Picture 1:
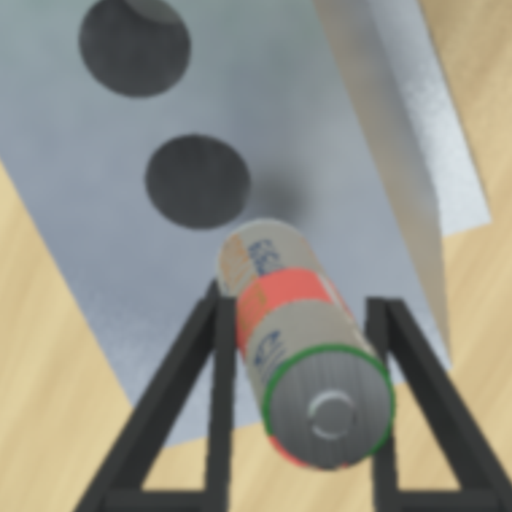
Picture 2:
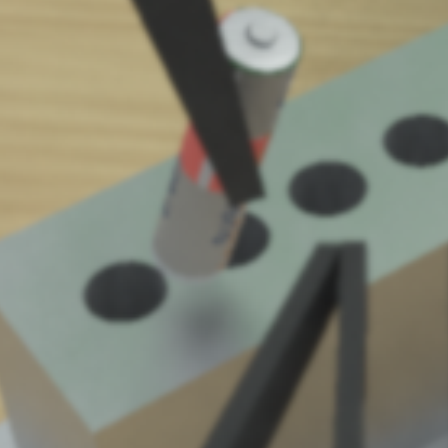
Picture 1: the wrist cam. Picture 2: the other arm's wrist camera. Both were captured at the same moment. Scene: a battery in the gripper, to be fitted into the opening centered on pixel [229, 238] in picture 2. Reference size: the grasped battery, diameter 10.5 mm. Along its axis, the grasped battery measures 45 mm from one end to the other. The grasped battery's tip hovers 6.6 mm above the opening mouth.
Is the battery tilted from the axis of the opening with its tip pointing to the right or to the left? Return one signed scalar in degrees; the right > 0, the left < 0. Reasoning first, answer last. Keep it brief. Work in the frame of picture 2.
Tip at [188, 253]
30 mm back along its center line: [235, 114]
If it were straight, that would be at [162, 86]
The difference has a component of 68.1 px to the right
At about 8.17 px/mm, that's 68.1 / 8.17 = 8.3 mm
Its tail end leans asin(8.3 / 30) = 16° that way, so its tip points to the left
Answer: -16
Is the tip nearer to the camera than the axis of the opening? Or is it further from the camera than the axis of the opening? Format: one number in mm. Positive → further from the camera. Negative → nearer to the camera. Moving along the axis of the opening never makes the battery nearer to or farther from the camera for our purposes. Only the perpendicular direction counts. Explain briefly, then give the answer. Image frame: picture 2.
Picture 2: tip at [188, 253], opening at [229, 238]
Picture 1: tip at [264, 266], opening at [198, 183]
Let g be the gap along the axis, d the offset away from picture 2's camera, and s the offset to the right in picture 2
s ≈ -5.8 mm
In picture 2 it looks -1.3 mm out along the axis: 0.7 g + 0.71 d + 0.01 s = -1.3
In picture 1 it looks 9.1 mm across the axis (right is positive): -0.98 d - 0.19 s = 9.1
Solving: g = 6.5 mm, d = -8.2 mm
Answer: -8.2
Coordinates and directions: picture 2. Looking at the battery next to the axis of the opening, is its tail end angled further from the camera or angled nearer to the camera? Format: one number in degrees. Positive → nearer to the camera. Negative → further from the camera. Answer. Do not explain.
+10
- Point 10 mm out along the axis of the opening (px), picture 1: [186, 226]
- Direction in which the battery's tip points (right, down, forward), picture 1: [-0.14, -0.27, 0.95]
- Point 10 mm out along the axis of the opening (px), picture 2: [222, 188]
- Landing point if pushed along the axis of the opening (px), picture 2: [194, 286]
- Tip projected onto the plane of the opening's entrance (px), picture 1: [268, 236]
